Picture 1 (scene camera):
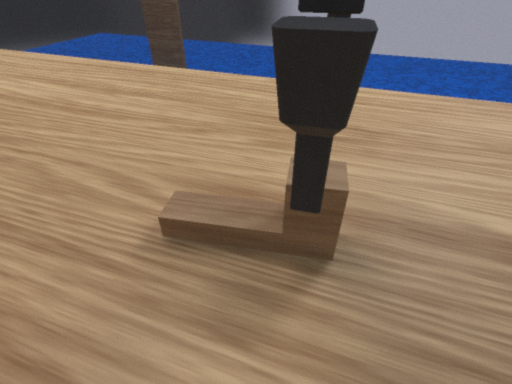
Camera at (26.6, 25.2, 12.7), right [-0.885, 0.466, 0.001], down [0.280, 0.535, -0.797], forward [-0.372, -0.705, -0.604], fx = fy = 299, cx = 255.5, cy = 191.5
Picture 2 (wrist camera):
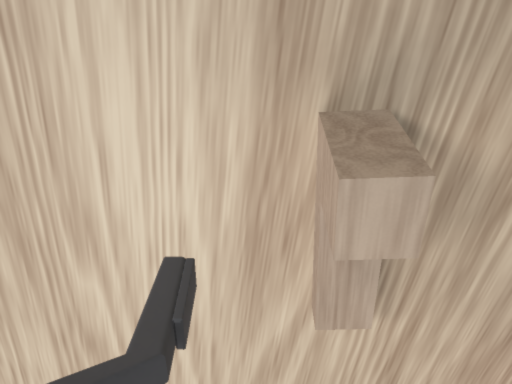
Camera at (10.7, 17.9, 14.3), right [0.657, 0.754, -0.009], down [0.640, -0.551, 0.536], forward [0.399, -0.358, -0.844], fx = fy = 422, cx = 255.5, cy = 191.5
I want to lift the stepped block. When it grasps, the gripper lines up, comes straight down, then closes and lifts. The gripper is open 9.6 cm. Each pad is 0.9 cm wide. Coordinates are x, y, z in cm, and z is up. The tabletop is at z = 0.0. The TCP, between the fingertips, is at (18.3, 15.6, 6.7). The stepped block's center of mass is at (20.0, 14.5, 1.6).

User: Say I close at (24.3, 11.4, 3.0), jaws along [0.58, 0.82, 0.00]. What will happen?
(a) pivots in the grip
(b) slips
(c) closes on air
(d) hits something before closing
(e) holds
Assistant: c
